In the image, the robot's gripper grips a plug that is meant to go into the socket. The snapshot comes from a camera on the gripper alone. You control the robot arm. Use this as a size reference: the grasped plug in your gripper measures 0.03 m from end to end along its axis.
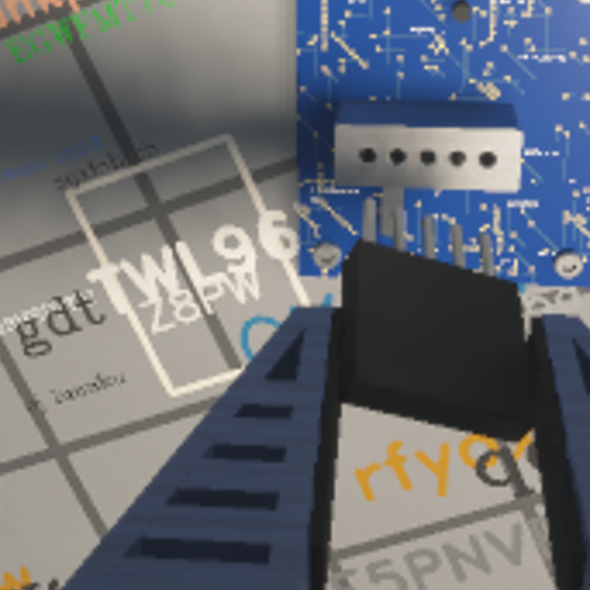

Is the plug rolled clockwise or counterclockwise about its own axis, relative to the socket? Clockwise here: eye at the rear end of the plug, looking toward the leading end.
clockwise
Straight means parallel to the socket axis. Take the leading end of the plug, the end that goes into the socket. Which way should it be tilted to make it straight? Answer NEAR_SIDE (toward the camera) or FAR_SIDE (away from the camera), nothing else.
FAR_SIDE
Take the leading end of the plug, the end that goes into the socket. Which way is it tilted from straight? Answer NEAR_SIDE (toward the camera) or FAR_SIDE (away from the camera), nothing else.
NEAR_SIDE
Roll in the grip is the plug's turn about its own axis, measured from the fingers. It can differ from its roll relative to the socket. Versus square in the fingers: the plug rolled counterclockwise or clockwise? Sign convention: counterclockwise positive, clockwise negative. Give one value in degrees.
-24
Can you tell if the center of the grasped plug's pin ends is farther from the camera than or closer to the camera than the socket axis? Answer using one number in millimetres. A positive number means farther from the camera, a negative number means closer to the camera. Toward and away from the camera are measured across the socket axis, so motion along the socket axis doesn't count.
5.0
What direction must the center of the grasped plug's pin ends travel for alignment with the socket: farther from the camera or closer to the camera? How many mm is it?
closer, 5.0 mm
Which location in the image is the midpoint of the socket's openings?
(427, 158)
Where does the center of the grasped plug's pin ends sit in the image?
(427, 219)
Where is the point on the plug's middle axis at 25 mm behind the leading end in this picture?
(438, 377)
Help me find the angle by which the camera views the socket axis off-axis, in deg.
29°
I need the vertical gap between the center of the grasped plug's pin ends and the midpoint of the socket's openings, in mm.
10.5 mm
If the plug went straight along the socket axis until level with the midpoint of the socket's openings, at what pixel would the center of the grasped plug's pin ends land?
(426, 184)
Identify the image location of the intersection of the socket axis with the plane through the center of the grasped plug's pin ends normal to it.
(428, 191)
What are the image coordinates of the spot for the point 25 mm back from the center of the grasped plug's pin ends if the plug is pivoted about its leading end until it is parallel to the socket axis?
(432, 329)
